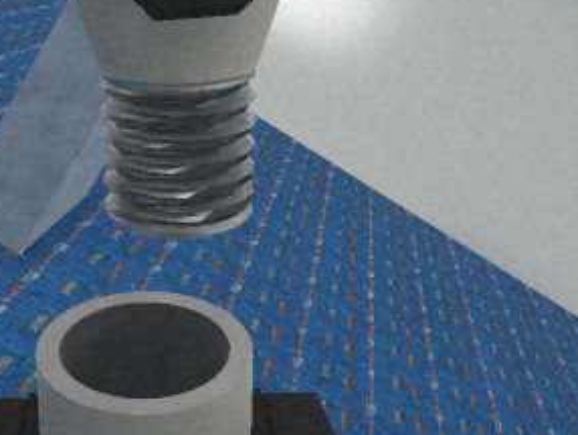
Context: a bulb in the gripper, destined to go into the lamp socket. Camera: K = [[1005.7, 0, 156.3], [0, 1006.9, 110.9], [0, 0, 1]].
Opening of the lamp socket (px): (144, 346)
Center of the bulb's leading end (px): (178, 211)
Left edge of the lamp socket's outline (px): (59, 347)
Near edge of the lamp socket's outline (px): (143, 398)
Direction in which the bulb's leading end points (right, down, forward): [0.01, 0.96, 0.28]
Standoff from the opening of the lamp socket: 1.11 cm
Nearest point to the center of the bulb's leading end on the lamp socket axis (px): (143, 253)
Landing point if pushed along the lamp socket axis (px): (178, 298)
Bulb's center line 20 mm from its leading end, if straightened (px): (178, 38)
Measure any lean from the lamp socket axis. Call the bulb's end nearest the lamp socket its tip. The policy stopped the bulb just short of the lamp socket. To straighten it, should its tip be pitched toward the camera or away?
Its tip should be pitched away from the camera.
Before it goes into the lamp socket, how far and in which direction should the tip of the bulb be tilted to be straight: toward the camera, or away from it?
4° away from the camera
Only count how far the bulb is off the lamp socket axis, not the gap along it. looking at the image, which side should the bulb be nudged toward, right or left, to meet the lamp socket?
left
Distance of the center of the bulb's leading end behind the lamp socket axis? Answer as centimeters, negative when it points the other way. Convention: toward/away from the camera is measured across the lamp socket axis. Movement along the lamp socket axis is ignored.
0.98
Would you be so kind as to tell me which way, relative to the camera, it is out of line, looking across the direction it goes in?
Away from the camera
